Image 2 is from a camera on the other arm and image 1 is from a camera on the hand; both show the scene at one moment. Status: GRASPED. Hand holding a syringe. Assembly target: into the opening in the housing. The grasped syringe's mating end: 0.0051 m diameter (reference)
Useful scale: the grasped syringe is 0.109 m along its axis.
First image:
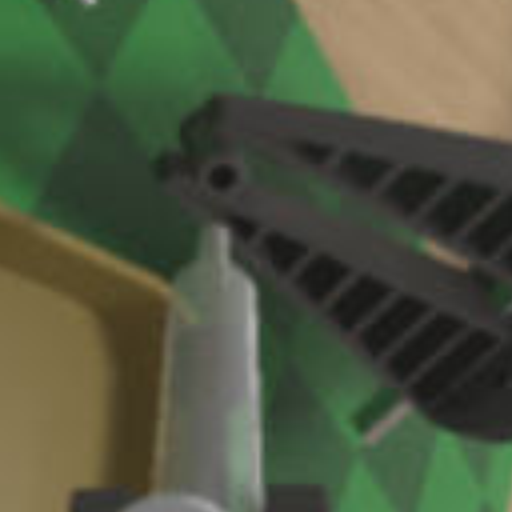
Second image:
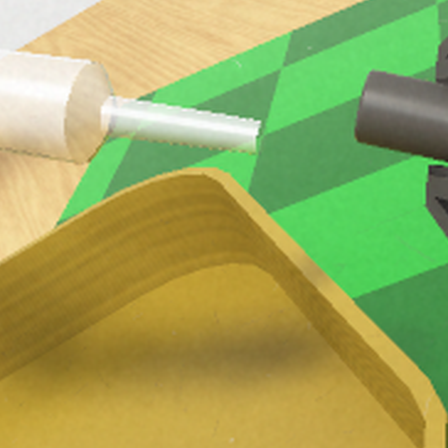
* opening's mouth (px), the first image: (222, 178)
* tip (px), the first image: (214, 234)
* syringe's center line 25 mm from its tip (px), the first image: (212, 300)
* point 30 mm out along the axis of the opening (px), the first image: (245, 249)
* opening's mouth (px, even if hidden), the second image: (363, 105)
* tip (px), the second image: (261, 138)
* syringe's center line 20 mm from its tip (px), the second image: (115, 116)
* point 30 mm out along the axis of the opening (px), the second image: (135, 57)
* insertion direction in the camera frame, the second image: [0.97, 0.22, -0.10]
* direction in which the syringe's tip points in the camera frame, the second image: [0.97, 0.15, -0.21]
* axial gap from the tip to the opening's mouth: 11.3 mm
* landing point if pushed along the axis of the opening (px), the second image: (350, 157)
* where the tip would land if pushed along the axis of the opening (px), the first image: (207, 208)
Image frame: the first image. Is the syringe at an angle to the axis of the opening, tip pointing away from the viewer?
yes
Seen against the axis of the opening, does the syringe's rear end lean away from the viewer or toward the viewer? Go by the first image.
toward
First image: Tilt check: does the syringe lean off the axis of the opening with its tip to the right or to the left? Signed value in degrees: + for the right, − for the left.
7.0
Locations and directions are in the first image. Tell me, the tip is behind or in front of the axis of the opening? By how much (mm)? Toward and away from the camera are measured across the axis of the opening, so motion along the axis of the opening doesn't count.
5.1 mm behind
